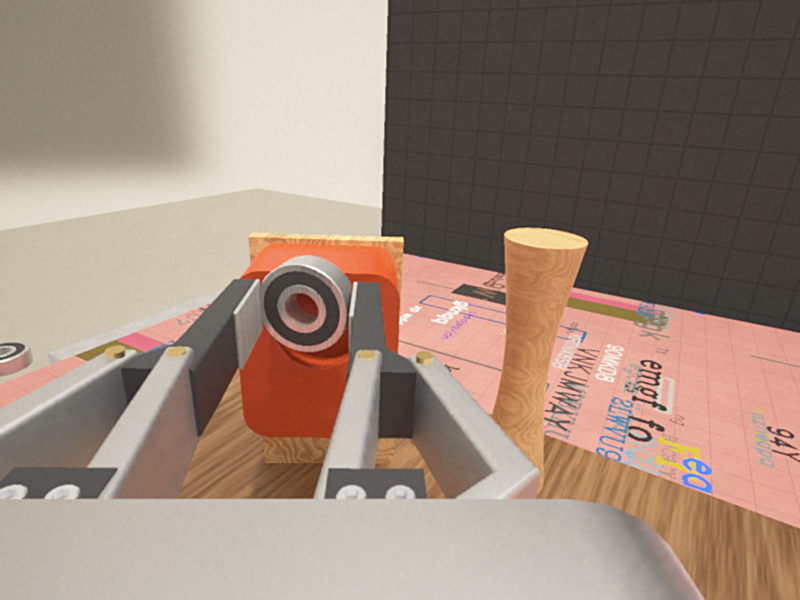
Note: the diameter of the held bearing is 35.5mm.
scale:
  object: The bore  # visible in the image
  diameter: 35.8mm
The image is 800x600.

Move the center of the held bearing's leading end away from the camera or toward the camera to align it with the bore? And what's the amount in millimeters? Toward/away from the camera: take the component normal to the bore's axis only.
Away, 16.1 mm
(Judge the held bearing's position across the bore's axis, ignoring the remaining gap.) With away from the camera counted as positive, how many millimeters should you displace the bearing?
16.1 mm
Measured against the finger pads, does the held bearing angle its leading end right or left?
Right
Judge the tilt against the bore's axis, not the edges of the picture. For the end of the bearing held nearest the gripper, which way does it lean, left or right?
left
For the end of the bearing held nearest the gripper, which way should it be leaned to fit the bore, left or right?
right
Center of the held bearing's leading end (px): (312, 299)
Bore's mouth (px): (317, 331)
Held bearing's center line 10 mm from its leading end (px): (302, 308)
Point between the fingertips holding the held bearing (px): (307, 305)
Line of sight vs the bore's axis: 26 degrees
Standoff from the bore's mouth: 6.3 mm
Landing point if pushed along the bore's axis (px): (314, 293)
